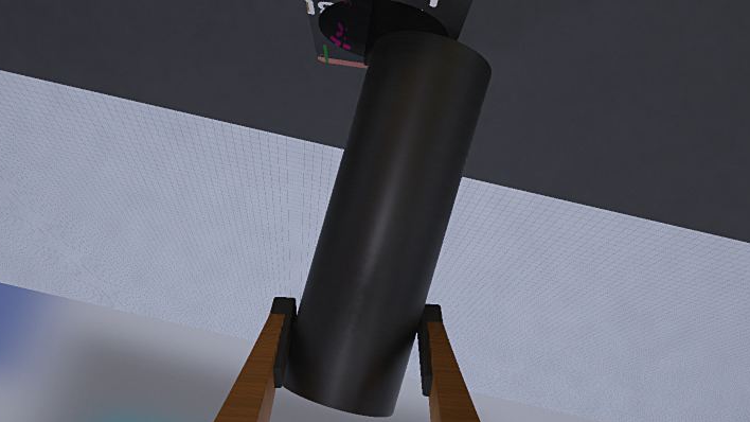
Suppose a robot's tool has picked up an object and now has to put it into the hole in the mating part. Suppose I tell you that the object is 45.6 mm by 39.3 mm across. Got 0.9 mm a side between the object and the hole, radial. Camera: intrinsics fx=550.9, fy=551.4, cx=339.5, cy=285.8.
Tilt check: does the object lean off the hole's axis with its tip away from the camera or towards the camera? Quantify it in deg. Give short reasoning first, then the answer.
If it were straight, the object would be seen about 67° from end-on
It's seen about 67° from end-on
Its rear end leans 67 - 67 = 0°
Answer: 0°
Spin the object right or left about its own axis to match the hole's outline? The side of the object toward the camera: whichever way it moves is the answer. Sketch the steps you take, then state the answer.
Across its tip, its midline runs from (374, 48) to (490, 76)
Matched to the hole, that would run from (374, 47) to (489, 78)
So it's rolled about 4° left
Answer: Right
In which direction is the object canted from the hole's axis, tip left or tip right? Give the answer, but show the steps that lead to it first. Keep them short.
Tip at (431, 62)
50 mm back along its center line: (389, 210)
If it were straight, that would be at (406, 214)
The difference has a component of 18.1 px left
At about 3.07 px/mm, that's 18.1 / 3.07 = 5.9 mm
Its rear end leans asin(5.9 / 50) = 7° that way, so its tip points right
Answer: Right
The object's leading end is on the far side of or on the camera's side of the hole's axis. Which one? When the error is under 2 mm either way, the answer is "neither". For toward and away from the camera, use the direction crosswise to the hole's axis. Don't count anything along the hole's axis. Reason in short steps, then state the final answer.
Tip at (431, 62), hole at (382, 33)
Gap along the axis ≈ 3.1 mm
Pushed straight in, it lands at (433, 53)
Its miss has a component of 12.4 px away from the camera
Scale that way ≈ 1.4 px/mm
Offset = 12.4 / 1.4 = 8.9 mm
Answer: Far side
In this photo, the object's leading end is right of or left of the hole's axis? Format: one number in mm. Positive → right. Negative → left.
16.9
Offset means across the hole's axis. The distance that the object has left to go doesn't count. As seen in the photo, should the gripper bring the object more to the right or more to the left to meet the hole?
It should bring it more to the left.
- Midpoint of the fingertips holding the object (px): (356, 309)
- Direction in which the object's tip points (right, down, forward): [0.28, -0.96, -0.01]
